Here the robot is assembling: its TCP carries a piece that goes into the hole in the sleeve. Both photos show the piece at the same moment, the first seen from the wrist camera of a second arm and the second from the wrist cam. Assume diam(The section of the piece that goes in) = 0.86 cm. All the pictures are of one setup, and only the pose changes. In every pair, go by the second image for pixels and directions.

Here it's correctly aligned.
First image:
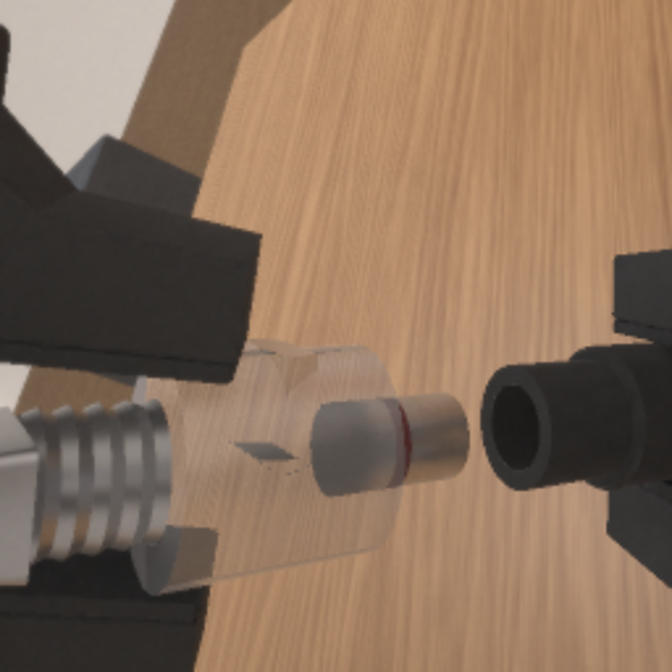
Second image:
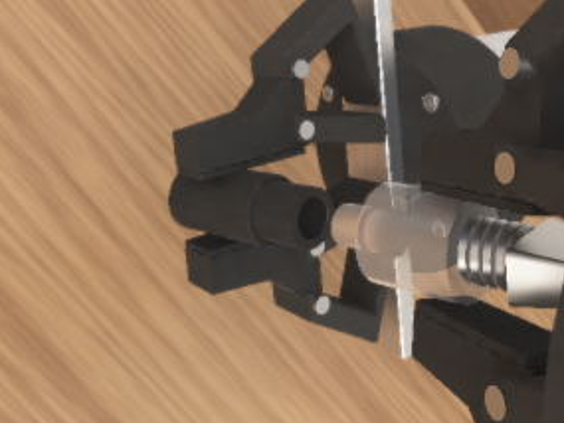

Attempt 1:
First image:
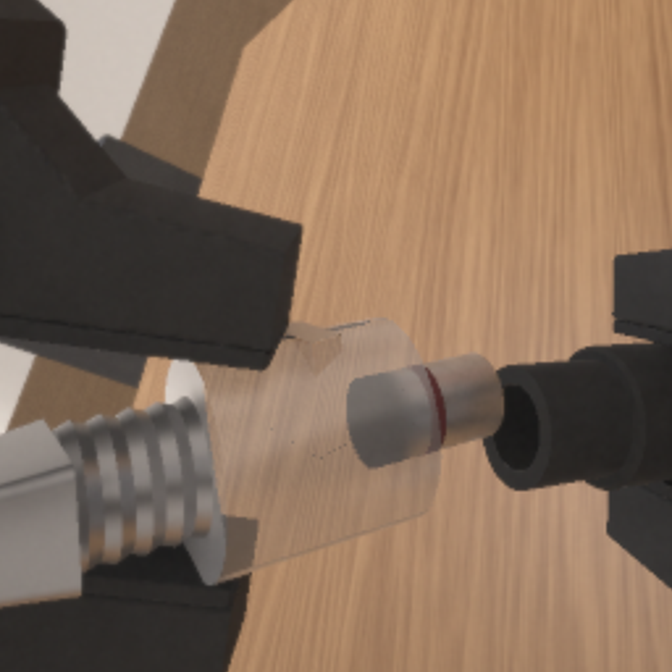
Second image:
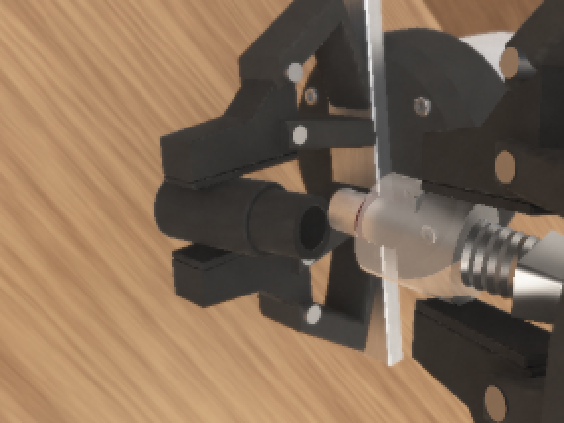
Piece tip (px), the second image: (339, 207)
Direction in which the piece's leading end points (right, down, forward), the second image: [-0.81, -0.14, 0.57]
